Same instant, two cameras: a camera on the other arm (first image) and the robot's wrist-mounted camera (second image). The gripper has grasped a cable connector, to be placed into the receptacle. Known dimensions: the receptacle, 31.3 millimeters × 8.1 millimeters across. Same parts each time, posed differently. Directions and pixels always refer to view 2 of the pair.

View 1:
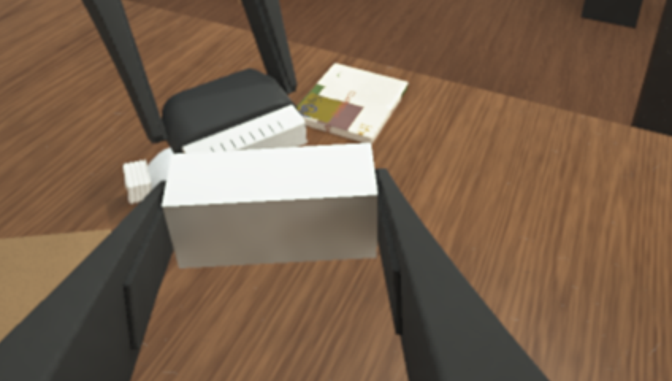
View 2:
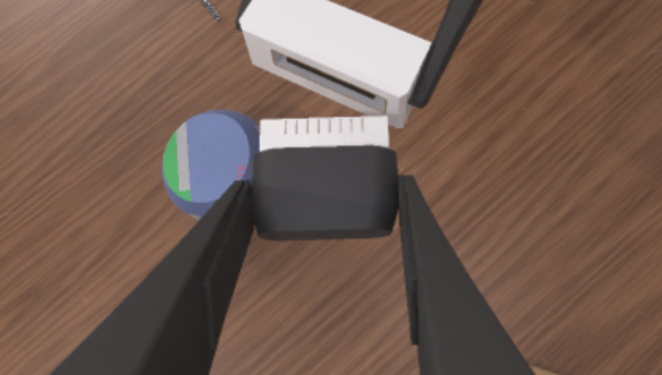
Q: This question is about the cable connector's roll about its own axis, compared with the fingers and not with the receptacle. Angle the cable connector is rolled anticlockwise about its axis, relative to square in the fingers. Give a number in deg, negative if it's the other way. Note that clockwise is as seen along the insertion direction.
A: 0

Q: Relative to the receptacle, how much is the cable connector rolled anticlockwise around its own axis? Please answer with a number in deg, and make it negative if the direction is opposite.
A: 1

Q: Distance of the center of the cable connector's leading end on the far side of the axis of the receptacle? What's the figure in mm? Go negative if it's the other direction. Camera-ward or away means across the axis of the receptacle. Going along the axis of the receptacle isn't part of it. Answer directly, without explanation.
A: 1.9

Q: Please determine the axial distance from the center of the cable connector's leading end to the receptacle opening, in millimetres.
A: 9.3 mm

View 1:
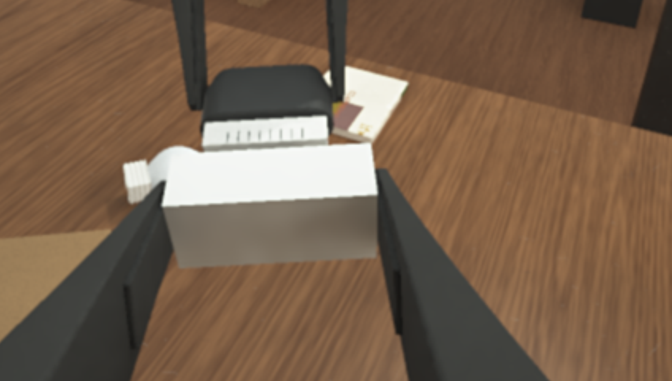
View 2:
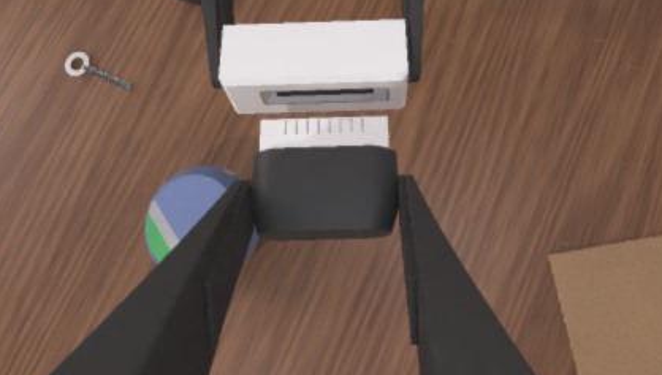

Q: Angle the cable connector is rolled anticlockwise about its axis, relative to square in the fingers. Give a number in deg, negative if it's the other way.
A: 0

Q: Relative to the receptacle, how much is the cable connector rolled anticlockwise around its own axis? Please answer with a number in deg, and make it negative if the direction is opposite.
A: 0

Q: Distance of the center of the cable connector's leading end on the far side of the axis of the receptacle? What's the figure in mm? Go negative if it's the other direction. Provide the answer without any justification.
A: 0.0

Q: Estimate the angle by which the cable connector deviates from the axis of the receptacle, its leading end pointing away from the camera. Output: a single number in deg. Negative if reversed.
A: 0

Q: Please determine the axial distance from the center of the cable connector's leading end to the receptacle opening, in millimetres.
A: 7.0 mm

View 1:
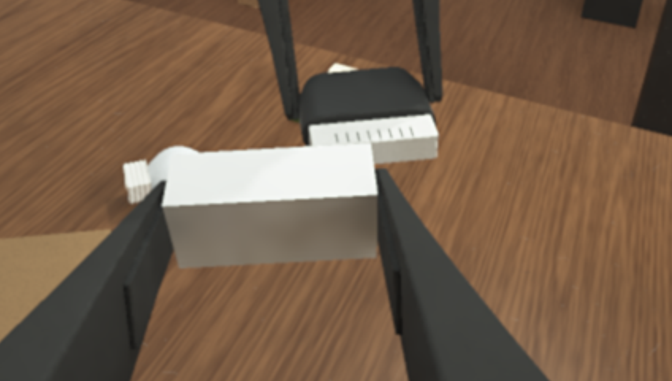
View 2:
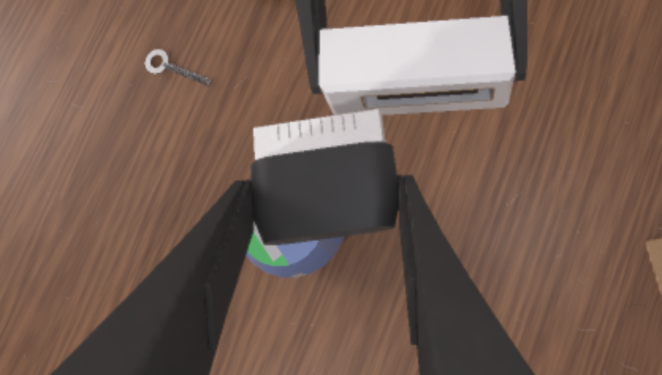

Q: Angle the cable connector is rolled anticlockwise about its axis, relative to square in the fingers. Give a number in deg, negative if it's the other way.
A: 7

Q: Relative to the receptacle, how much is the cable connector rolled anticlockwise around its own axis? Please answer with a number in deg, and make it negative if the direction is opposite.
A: 2

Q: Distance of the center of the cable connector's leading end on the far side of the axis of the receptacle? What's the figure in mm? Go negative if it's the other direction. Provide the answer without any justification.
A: 2.0

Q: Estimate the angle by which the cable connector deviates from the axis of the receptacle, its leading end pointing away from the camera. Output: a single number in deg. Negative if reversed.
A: -3

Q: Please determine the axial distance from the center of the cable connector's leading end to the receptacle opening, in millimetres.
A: 4.4 mm

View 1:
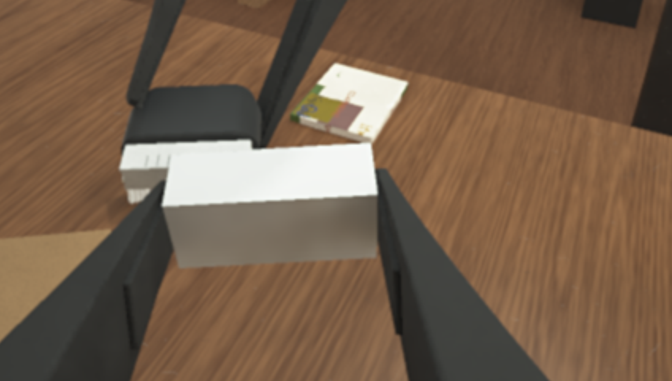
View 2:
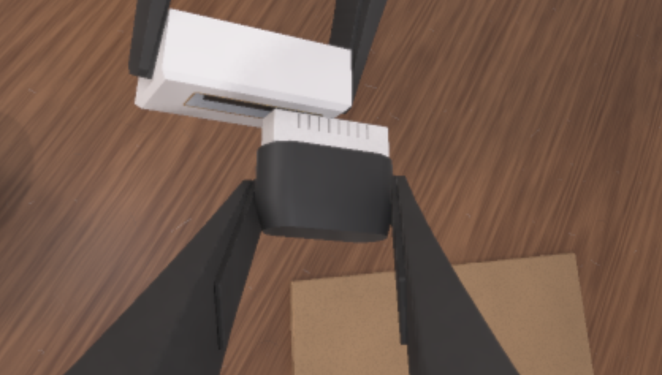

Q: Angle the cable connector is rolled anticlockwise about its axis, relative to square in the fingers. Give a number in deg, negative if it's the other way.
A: -31

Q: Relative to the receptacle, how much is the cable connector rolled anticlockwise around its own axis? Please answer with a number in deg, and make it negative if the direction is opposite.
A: 1

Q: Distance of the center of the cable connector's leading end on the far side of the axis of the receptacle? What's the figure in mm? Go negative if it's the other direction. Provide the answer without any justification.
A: 7.7

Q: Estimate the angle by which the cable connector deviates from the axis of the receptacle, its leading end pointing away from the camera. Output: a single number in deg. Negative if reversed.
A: 0

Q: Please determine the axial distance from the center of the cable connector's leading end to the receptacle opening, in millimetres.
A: 0.2 mm
